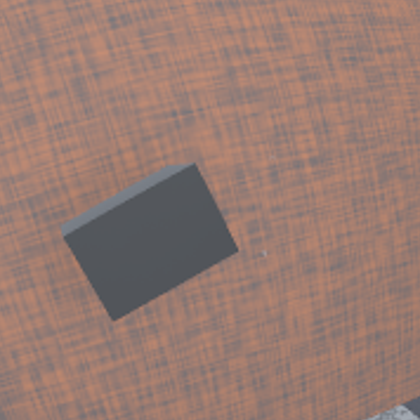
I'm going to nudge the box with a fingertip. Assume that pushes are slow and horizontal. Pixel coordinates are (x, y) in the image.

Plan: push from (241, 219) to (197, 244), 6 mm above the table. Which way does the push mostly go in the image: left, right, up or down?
left

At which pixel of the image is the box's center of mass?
(143, 236)

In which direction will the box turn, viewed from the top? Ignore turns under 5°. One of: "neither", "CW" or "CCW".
CW
